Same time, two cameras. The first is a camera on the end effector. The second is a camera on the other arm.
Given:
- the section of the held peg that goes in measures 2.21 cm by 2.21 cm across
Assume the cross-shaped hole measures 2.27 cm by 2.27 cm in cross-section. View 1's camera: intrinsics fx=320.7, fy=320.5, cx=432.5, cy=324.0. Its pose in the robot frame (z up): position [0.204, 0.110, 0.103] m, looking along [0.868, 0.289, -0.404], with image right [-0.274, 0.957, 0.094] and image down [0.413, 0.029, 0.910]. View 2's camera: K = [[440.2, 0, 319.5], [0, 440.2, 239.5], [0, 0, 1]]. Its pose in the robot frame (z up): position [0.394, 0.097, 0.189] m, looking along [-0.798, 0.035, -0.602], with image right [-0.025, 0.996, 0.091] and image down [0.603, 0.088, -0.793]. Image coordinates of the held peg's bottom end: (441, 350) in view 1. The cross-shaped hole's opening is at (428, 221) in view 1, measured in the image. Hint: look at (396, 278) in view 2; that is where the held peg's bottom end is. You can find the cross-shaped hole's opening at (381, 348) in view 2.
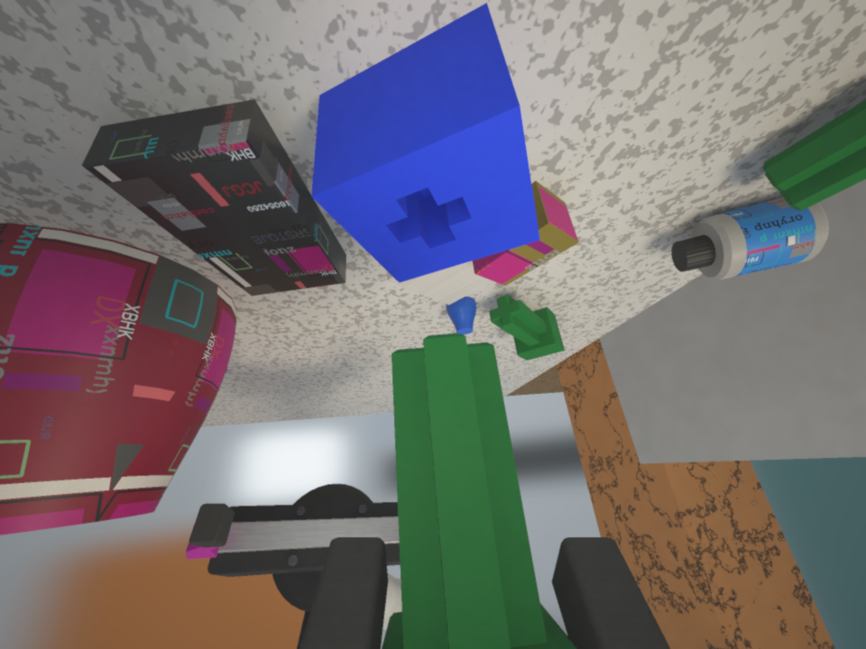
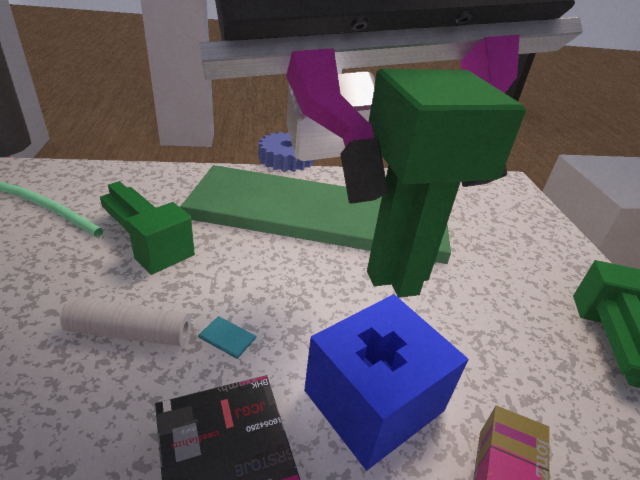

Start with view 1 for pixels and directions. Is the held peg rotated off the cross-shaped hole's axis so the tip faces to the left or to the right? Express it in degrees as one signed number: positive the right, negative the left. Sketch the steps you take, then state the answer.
Tip at (441, 350)
30 mm back along its center line: (457, 499)
If it were straight, that would be at (458, 499)
The difference has a component of 0.4 px to the left
At about 5.27 px/mm, that's 0.4 / 5.27 = 0.1 mm
Its rear end leans asin(0.1 / 30) = 0° that way
So: 0
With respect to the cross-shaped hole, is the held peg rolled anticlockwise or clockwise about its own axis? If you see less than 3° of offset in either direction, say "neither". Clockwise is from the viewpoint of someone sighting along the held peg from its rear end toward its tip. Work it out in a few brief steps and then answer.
Across its tip, its midline runs from (398, 354) to (484, 346)
Matched to the cross-shaped hole, that would run from (403, 358) to (483, 341)
So it's rolled about 23° clockwise
So: clockwise
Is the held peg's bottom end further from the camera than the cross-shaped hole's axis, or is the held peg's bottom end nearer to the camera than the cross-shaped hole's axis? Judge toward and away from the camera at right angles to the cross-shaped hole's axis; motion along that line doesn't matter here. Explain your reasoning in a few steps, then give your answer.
View 1: tip at (441, 350), cross-shaped hole at (428, 221)
View 2: tip at (396, 278), cross-shaped hole at (381, 348)
Let g be the gap along the axis, d the offset away from view 1's camera, and s the offset to the right in view 1
s ≈ -0.4 mm
In view 1 it looks 28.1 mm out along the axis: 0.75 g + 0.66 d = 28.1
In view 2 it looks 26.5 mm out along the axis: 0.66 g - 0.61 d + 0.45 s = 26.5
Solving: g = 38.9 mm, d = -1.6 mm
So: nearer
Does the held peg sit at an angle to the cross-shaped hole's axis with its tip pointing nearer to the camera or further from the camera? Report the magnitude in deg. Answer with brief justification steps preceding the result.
If it were straight, the held peg would be seen about 71° from end-on
It's seen about 71° from end-on
Its rear end leans 71 - 71 = 0°
So: 0°
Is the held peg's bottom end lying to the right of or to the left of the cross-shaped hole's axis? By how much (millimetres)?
left, 0.4 mm
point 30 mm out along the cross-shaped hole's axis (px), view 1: (439, 317)
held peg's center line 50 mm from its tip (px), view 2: (428, 159)
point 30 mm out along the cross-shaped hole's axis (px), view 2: (395, 298)
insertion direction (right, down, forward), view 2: [-0.09, 0.79, 0.60]
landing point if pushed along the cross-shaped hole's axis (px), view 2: (379, 345)
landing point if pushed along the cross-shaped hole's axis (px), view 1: (426, 217)
